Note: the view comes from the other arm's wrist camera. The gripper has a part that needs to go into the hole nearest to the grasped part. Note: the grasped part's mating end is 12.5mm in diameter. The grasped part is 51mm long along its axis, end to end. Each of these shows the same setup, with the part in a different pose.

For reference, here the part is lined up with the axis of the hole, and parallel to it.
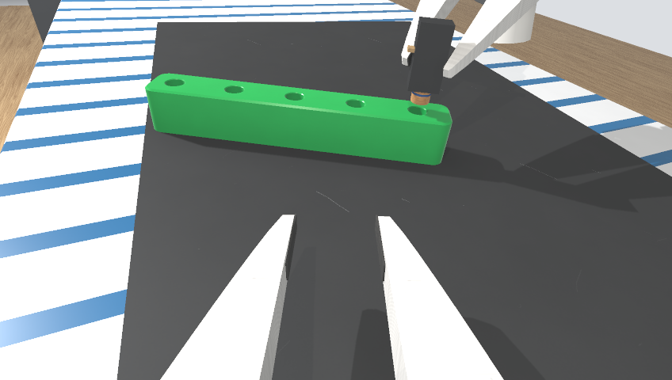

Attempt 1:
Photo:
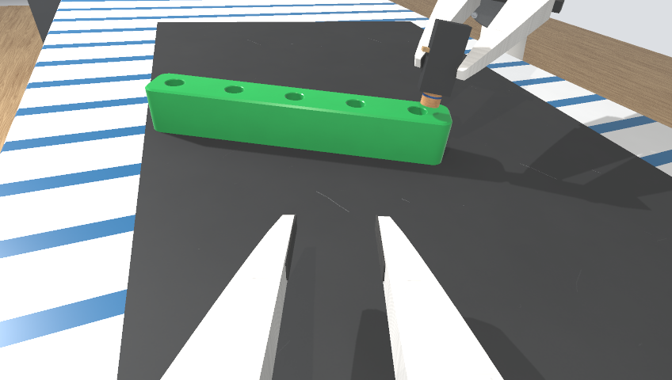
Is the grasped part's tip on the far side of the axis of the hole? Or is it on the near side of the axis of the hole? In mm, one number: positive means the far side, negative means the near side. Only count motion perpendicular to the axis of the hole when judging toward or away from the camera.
-2.5
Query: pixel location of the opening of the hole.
(417, 110)
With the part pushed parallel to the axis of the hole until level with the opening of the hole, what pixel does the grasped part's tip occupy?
(427, 113)
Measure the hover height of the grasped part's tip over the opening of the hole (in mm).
6.4

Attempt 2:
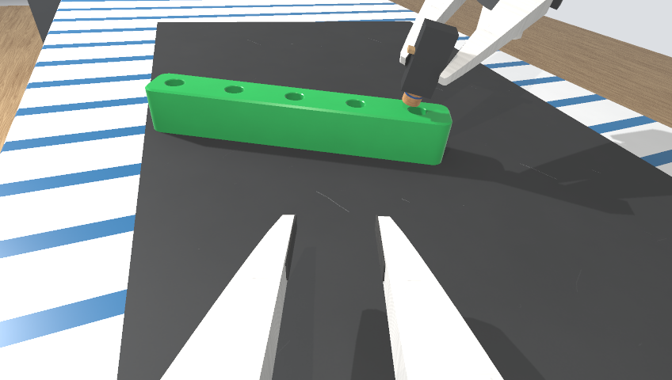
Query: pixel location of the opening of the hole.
(417, 110)
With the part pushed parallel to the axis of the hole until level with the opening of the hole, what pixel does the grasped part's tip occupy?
(409, 109)
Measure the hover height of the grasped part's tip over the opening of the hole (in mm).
5.6

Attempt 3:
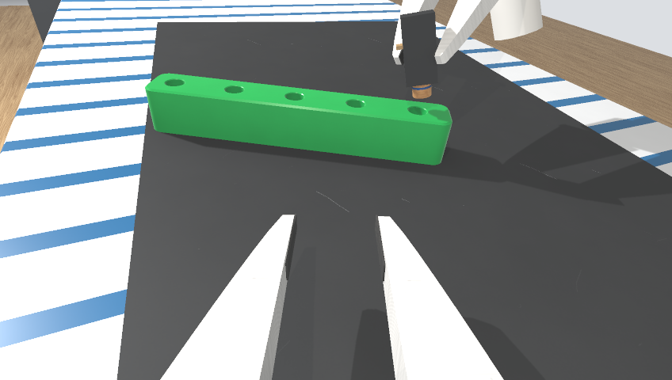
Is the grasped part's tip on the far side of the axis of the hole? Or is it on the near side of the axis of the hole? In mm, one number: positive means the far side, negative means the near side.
+2.1
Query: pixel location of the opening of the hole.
(417, 110)
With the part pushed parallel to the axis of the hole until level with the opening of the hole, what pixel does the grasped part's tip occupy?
(419, 109)
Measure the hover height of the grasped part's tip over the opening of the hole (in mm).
9.9

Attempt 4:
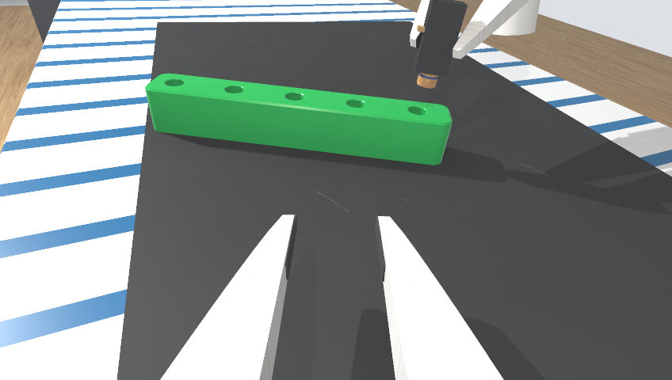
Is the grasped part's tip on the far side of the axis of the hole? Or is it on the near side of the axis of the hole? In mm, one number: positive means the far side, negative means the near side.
+3.6
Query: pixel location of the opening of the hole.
(417, 110)
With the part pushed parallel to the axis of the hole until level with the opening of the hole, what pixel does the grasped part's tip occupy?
(420, 108)
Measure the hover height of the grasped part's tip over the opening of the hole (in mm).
17.1

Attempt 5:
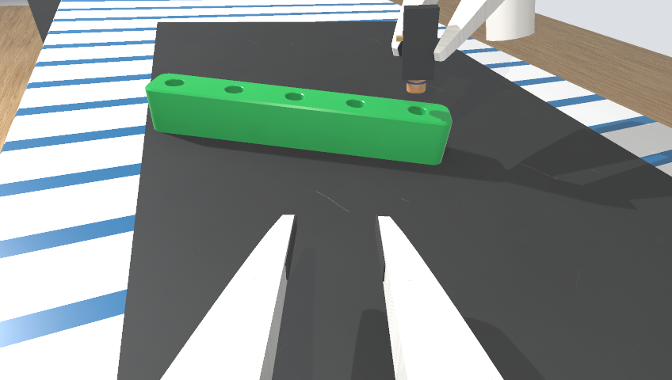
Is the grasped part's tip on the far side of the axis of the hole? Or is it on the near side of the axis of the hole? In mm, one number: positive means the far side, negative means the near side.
+1.7
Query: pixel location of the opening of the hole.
(417, 110)
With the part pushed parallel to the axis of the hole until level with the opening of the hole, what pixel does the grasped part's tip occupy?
(412, 108)
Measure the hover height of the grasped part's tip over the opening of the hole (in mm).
12.9

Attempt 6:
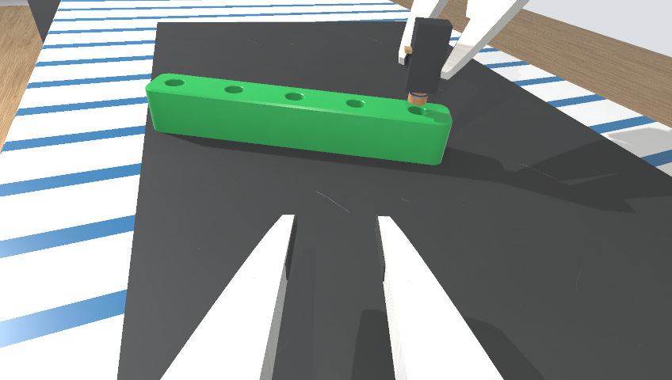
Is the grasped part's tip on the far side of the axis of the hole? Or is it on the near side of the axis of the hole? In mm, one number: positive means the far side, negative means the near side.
-0.7
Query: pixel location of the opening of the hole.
(417, 110)
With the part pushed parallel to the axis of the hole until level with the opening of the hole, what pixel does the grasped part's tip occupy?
(415, 110)
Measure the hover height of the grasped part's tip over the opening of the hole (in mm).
6.5

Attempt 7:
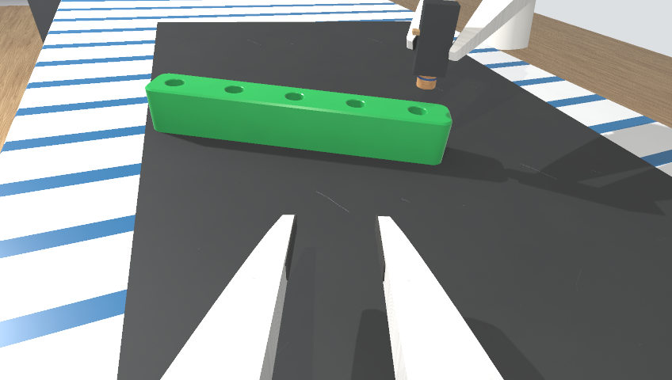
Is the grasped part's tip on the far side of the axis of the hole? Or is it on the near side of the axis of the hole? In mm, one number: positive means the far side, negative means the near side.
+3.8
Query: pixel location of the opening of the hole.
(417, 110)
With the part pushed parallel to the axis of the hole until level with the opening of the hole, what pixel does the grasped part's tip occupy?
(420, 108)
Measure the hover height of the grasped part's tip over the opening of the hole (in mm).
16.1
